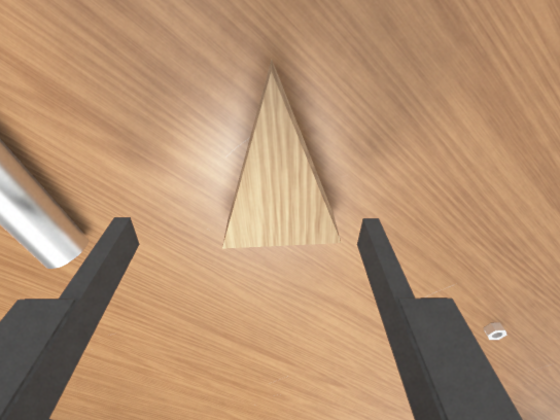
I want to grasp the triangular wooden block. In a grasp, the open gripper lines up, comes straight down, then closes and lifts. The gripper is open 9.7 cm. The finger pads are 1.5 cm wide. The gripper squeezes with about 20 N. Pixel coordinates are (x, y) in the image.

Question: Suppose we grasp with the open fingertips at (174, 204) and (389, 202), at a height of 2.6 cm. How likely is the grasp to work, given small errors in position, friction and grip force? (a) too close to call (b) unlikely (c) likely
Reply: b
